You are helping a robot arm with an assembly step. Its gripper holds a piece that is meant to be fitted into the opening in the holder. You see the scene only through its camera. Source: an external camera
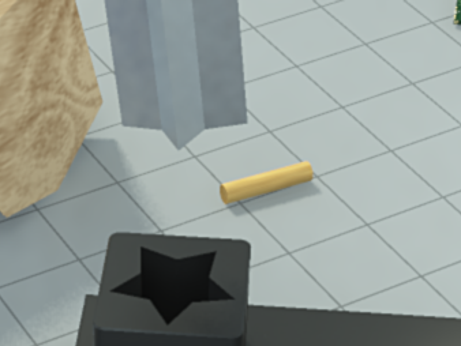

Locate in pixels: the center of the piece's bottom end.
(187,113)

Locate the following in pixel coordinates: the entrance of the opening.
(173,282)

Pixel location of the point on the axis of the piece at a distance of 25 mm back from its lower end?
(176,14)

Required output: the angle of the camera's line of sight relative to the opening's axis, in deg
51°

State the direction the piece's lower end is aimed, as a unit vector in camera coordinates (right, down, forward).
[0.12, 0.69, 0.71]

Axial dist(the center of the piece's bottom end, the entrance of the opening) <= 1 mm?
No

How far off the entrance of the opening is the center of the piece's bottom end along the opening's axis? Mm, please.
30.7 mm

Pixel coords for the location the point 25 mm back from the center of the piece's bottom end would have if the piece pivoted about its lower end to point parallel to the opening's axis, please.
(188,15)

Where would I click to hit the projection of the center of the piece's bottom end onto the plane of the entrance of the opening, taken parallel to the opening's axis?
(185,221)

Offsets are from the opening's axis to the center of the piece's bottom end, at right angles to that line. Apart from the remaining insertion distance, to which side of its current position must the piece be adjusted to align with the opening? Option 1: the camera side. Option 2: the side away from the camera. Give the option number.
1

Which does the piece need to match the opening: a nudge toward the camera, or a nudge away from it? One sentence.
It needs a nudge toward the camera.

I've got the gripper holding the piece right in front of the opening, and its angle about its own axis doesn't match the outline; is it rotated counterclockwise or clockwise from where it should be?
It's rotated 2° clockwise from where it should be.

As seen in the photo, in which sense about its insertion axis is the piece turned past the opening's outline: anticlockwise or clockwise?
clockwise

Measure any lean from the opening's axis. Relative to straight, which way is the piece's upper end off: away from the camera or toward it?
Its upper end is off away from the camera.

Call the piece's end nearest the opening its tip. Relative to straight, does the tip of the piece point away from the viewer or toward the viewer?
toward
